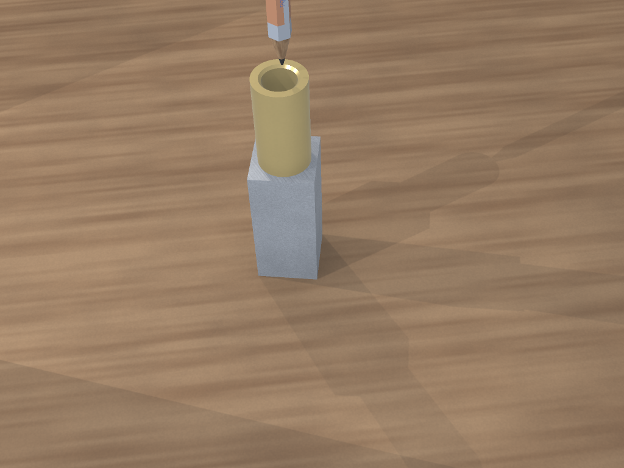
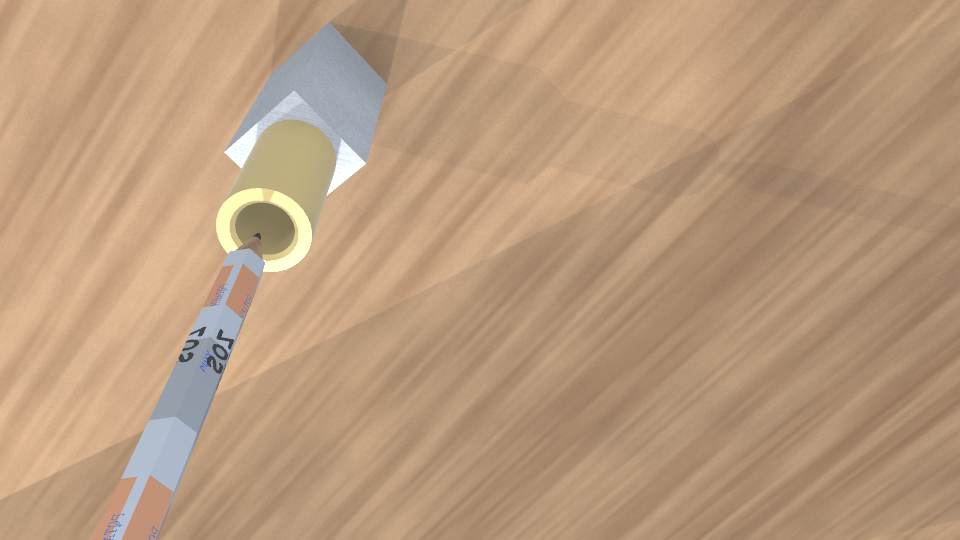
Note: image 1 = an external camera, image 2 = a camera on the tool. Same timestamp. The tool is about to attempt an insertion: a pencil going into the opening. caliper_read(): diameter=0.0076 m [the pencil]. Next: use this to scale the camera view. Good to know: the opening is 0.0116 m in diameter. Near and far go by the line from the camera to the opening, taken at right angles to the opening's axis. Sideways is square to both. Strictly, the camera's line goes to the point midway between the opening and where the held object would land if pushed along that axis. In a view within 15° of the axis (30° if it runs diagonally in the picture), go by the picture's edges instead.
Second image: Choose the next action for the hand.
It's lined up and straight, so push it straight in.
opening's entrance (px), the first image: (279, 77)
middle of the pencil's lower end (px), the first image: (282, 64)
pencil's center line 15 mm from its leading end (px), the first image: (279, 23)
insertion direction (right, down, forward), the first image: [0.02, 0.64, 0.77]
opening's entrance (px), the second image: (264, 231)
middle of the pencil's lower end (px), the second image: (258, 234)
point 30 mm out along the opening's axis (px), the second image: (227, 317)
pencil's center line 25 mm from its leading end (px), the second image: (226, 307)
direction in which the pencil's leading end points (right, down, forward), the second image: [0.00, -0.52, 0.86]
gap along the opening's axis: 4.2 mm
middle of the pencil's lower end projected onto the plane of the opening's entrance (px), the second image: (263, 224)
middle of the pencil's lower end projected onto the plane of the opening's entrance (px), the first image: (282, 75)
